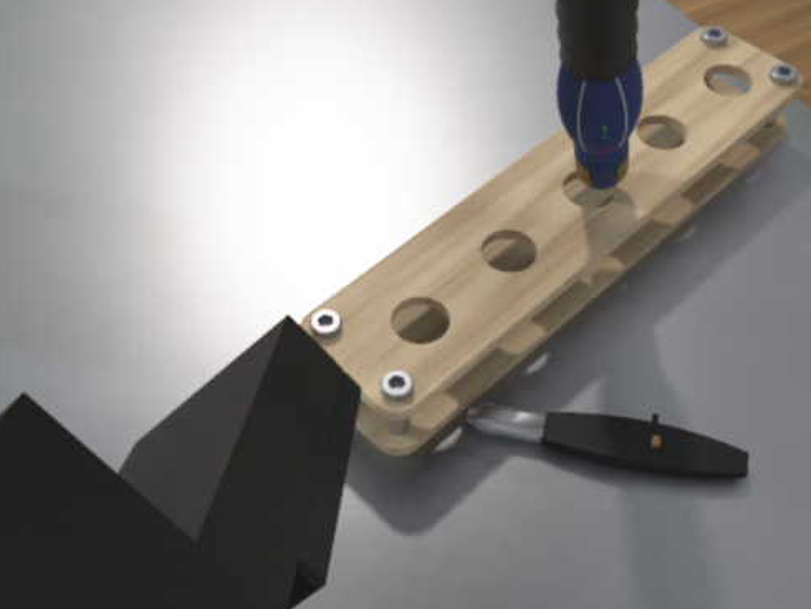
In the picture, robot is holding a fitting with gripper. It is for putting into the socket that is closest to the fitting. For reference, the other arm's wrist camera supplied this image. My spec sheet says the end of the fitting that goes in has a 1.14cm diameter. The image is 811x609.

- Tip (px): x=602, y=167
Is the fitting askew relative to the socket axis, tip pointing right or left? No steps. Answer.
Right
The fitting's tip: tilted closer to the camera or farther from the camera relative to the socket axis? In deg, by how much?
Farther, 18 degrees
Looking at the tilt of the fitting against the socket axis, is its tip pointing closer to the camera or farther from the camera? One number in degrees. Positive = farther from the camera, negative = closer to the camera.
18
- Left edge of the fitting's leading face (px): x=577, y=164
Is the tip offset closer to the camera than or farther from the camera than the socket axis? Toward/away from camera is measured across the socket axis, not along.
Farther
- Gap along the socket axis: 4.5 mm
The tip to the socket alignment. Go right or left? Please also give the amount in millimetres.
Left, 1.8 mm
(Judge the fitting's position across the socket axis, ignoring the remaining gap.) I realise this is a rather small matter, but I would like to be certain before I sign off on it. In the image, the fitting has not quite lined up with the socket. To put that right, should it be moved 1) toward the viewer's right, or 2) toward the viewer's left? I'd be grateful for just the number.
2
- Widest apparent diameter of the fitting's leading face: 50 px
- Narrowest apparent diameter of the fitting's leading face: 43 px
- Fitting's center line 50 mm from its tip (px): x=597, y=19
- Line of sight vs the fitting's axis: 30 degrees
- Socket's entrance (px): x=589, y=188
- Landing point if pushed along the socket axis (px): x=598, y=182
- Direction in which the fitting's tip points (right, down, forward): [0.20, 0.32, 0.93]
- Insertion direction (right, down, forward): [0.00, 0.57, 0.82]
